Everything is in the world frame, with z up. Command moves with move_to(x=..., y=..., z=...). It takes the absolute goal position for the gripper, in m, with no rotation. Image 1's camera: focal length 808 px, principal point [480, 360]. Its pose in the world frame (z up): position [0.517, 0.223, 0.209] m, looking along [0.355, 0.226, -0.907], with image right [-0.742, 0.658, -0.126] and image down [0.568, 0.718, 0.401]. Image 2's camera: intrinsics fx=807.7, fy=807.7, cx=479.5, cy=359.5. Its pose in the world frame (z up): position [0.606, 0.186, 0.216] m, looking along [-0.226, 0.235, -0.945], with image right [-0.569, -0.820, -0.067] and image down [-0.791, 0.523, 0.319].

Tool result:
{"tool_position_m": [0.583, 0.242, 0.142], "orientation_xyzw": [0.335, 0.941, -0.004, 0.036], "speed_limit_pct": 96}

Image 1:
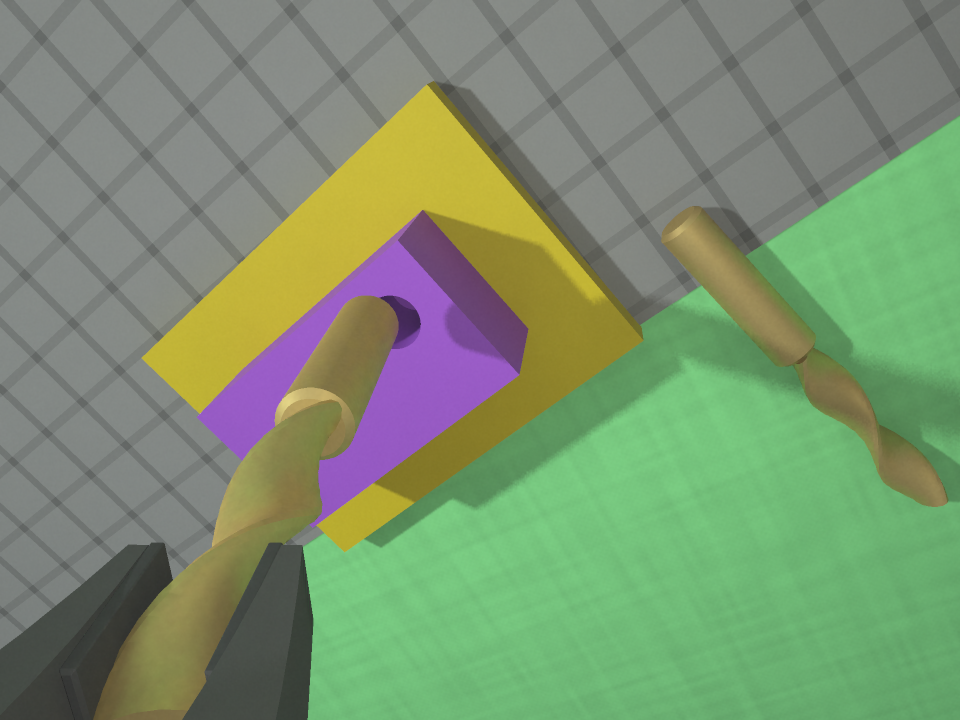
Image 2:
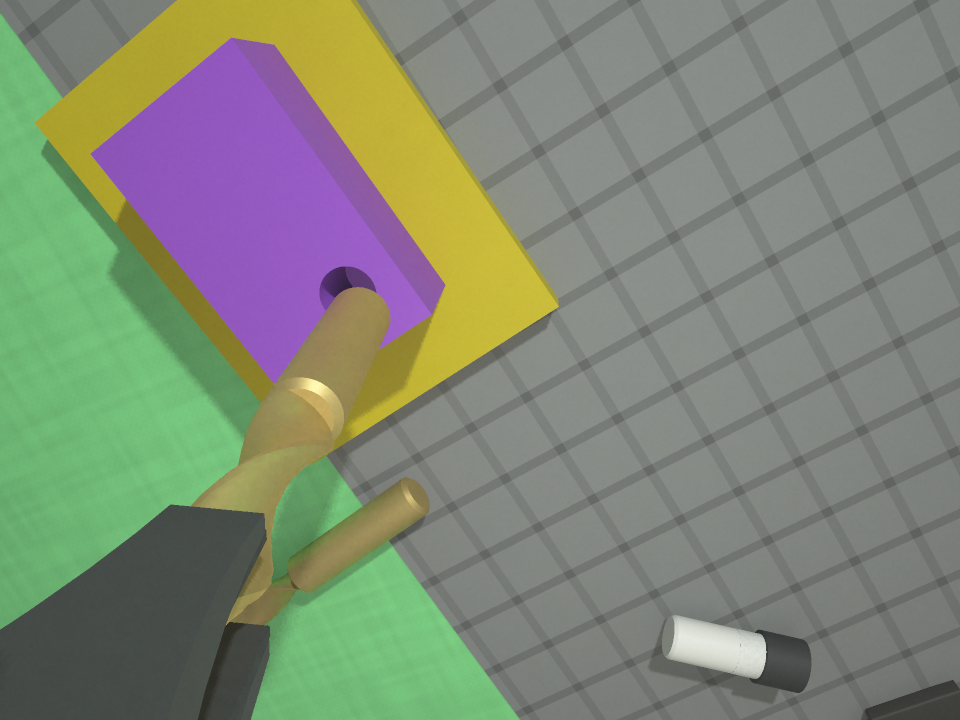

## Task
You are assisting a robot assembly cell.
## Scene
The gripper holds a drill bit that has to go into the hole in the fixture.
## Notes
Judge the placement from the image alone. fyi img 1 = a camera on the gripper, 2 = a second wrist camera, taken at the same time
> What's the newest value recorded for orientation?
[0.335, 0.941, -0.004, 0.036]
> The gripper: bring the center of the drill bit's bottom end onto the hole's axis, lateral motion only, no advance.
move_to(x=0.587, y=0.247, z=0.142)
